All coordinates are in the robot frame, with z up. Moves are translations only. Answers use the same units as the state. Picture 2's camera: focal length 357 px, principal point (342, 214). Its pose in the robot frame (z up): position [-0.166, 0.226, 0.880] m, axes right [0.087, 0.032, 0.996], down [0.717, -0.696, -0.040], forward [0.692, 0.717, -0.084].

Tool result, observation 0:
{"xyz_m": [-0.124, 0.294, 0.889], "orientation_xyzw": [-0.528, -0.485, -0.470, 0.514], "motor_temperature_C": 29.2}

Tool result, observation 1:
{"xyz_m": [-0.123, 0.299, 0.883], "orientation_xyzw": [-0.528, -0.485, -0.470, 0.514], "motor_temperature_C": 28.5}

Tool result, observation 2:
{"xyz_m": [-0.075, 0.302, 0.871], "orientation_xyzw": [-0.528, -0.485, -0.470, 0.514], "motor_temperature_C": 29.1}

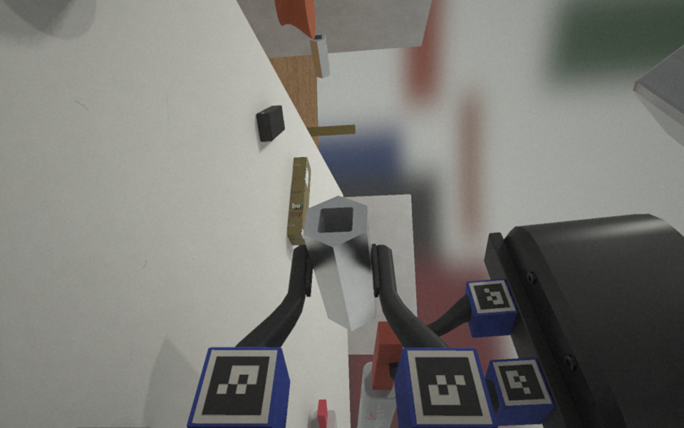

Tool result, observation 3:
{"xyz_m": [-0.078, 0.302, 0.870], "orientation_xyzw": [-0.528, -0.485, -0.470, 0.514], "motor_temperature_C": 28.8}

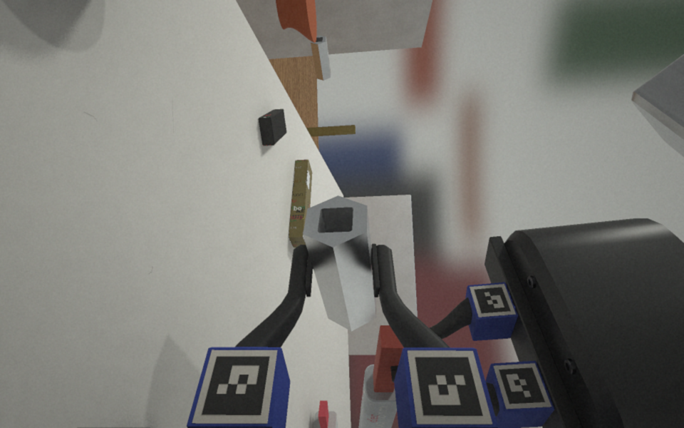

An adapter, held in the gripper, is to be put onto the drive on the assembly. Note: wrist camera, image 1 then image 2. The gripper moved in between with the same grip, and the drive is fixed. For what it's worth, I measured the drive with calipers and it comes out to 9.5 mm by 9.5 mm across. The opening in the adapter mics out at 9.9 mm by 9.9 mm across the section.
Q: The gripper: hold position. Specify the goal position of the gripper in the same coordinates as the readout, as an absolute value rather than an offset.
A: [-0.078, 0.302, 0.870]
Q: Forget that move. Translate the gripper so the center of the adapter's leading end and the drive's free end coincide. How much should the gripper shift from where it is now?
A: [0.014, -0.005, 0.015]
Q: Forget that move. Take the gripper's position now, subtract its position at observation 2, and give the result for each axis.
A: [-0.003, 0.000, -0.001]
